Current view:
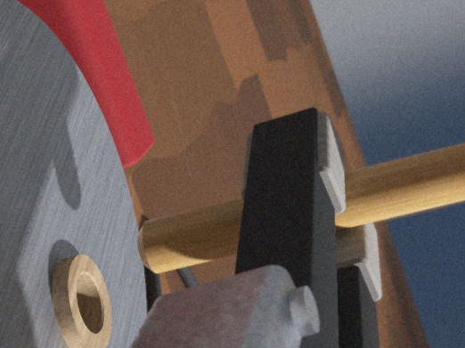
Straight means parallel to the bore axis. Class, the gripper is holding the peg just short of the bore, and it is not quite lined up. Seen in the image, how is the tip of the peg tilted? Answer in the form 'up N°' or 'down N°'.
up 2°
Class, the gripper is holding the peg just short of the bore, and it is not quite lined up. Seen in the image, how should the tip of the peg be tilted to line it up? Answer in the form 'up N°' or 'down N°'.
down 2°
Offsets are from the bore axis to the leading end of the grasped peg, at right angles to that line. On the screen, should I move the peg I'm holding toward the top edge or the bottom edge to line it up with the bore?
bottom
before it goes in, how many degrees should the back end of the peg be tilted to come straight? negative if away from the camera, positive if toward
+2°
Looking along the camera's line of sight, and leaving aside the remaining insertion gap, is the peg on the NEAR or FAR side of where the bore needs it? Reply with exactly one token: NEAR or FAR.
FAR
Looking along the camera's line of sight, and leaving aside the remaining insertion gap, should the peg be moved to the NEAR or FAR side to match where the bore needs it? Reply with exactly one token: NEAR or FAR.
NEAR
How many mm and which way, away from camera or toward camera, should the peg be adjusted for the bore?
7.5 mm toward the camera.
